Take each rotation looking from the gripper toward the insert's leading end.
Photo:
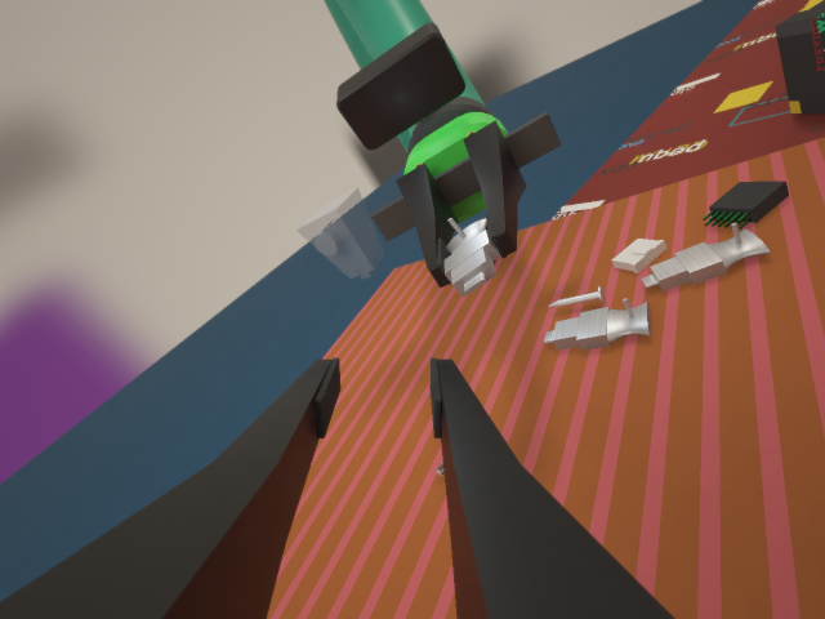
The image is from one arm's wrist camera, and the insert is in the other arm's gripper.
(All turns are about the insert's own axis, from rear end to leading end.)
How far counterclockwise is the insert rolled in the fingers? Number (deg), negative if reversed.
-9
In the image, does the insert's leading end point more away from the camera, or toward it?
Toward
